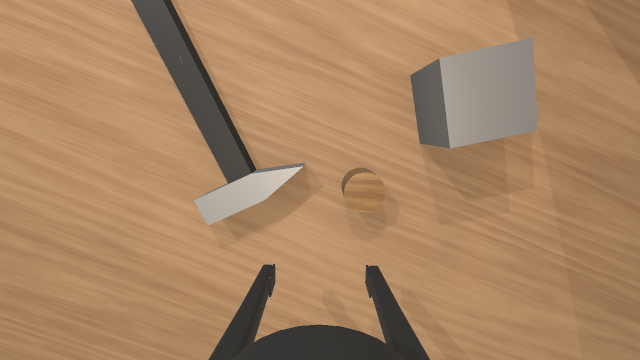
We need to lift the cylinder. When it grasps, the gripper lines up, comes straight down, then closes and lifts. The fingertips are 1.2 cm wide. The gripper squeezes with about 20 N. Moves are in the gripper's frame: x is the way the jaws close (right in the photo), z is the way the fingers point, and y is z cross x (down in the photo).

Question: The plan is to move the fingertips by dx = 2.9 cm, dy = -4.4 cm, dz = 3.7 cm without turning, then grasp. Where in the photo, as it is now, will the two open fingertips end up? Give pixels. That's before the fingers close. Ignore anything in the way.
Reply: (323, 190) and (400, 191)

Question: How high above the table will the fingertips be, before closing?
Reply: 1.5 cm

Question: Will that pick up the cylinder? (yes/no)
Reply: yes
